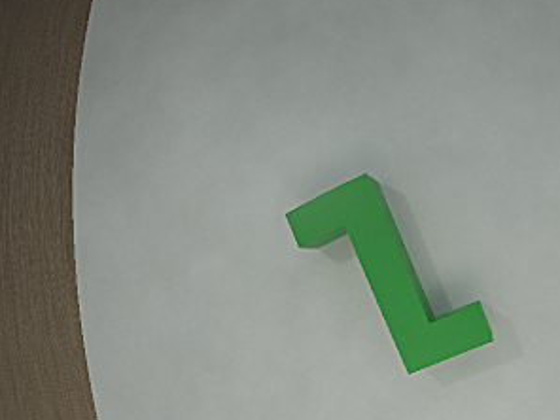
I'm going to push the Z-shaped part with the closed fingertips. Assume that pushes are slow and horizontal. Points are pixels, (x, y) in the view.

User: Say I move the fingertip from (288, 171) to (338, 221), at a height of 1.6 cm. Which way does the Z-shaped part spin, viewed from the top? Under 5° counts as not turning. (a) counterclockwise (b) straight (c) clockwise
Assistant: b
